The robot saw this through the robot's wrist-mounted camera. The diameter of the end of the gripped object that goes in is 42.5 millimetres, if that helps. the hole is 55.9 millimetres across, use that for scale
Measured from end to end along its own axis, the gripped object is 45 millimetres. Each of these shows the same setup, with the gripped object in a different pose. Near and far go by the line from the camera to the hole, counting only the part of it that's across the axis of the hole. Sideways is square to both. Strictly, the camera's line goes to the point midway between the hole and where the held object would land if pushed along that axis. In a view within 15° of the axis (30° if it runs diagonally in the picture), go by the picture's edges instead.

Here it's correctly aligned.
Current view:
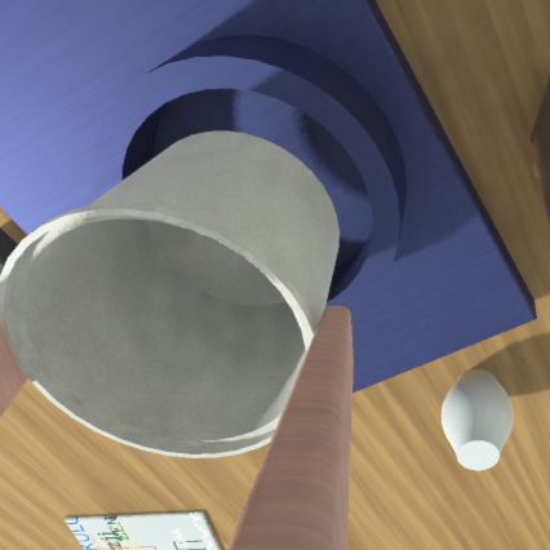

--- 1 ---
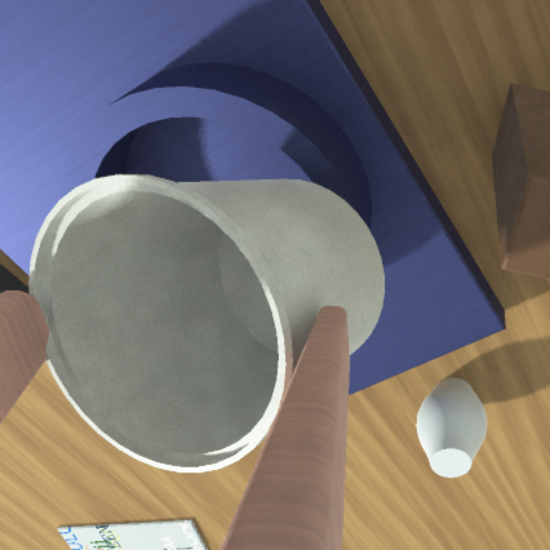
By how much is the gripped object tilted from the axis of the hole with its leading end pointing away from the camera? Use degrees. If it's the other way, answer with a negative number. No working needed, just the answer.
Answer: +5

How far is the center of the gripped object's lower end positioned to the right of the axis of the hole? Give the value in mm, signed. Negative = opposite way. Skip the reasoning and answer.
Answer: +20

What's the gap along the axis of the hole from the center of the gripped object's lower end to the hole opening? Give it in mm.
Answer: 11 mm

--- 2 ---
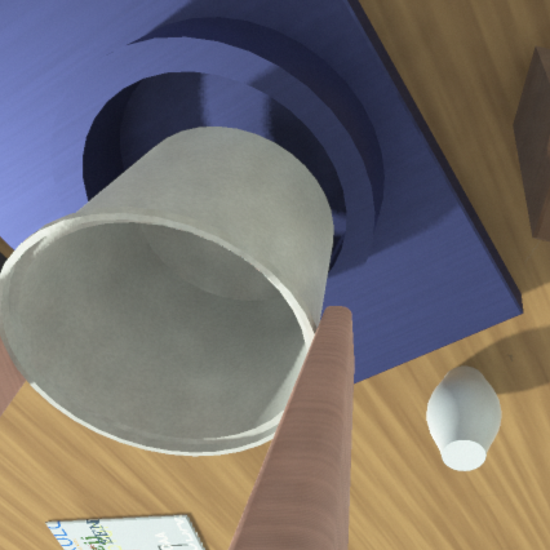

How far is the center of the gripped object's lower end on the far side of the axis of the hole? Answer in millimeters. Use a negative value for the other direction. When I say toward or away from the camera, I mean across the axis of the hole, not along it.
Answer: 0

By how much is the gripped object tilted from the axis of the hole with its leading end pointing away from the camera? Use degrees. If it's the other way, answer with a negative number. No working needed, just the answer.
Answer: 0

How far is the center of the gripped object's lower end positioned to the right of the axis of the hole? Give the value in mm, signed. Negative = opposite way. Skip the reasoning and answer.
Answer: +5

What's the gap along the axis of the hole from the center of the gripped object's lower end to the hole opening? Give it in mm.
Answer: 2 mm

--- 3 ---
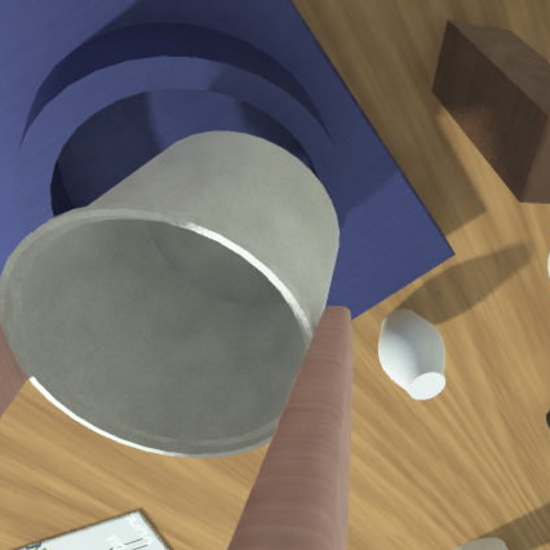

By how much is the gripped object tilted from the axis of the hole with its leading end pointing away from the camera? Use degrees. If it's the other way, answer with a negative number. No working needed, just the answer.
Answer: +6

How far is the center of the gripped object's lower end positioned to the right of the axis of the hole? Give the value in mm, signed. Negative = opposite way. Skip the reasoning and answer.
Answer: +9

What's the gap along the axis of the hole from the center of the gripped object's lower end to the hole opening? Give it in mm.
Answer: 9 mm

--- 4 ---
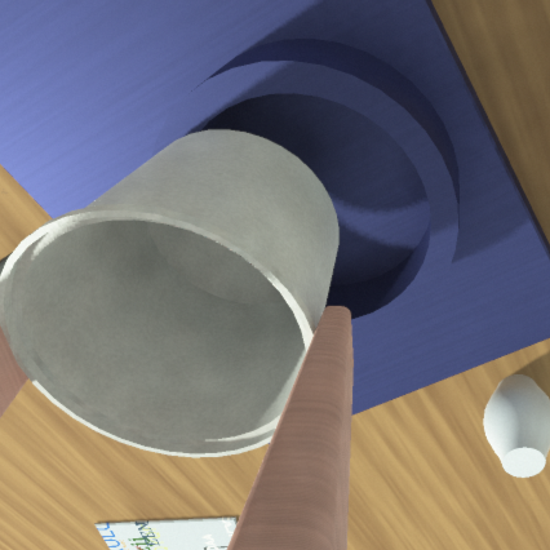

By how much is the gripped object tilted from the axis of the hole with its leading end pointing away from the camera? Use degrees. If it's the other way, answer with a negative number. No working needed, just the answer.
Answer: 0

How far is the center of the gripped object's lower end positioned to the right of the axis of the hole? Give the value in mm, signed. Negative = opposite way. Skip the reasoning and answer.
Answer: -12

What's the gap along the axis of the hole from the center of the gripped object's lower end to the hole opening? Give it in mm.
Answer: 4 mm

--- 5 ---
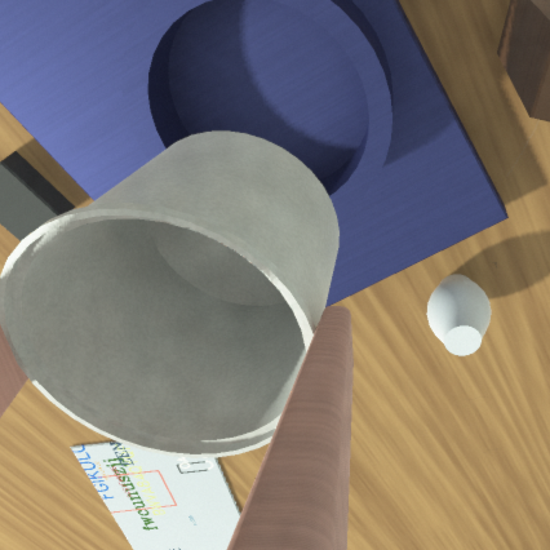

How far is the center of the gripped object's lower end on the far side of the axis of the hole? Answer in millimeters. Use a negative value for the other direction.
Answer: +9

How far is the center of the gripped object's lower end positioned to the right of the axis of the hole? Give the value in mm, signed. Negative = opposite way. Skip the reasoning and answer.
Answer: +7

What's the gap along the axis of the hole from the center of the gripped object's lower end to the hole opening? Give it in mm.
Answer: 42 mm

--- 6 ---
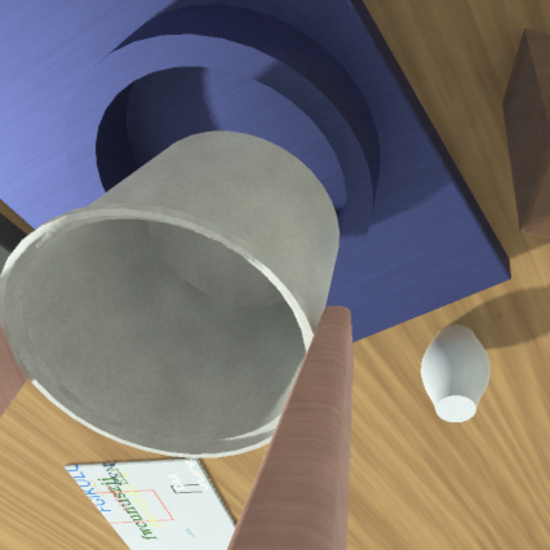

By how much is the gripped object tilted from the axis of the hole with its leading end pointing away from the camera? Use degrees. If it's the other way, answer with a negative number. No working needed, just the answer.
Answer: +5

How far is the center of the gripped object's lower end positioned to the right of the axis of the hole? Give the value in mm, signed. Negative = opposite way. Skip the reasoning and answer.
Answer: +7

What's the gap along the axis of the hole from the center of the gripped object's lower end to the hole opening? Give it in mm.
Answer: 13 mm

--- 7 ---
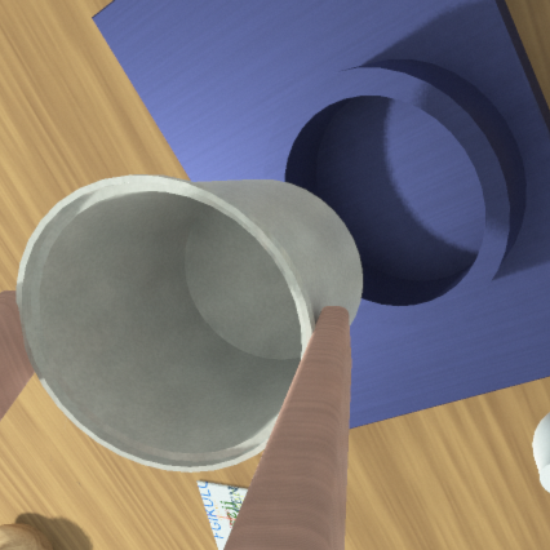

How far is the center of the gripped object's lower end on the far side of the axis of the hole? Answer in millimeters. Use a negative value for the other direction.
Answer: +15

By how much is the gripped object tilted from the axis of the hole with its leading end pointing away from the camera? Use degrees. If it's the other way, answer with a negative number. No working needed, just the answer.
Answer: +15

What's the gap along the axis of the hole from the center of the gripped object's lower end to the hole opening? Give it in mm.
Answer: 32 mm
